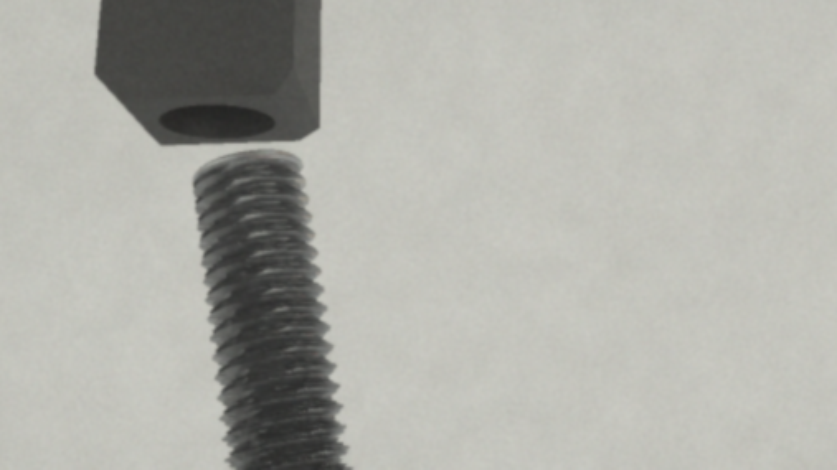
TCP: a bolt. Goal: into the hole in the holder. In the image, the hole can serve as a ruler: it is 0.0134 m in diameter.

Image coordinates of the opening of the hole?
(217, 122)

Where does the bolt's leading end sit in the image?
(247, 169)

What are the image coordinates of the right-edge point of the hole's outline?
(275, 124)

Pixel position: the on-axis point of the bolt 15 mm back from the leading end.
(267, 310)

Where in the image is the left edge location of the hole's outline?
(158, 120)

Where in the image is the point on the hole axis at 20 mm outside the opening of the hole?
(209, 296)

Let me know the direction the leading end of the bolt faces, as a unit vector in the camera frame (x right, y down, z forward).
[-0.20, -0.88, 0.43]

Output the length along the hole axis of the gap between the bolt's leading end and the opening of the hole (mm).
8.7 mm

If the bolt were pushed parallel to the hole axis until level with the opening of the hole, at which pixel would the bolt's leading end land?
(250, 90)

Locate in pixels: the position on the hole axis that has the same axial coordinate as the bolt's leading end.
(214, 195)

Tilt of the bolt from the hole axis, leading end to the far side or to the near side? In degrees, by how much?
far side, 5°

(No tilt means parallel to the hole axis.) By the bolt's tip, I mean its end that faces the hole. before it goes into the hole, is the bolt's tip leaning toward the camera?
no

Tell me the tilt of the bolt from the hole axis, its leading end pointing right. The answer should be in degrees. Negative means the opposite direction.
-9

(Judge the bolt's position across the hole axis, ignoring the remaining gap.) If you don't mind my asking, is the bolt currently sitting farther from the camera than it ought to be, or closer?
closer

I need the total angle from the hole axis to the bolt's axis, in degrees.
11°
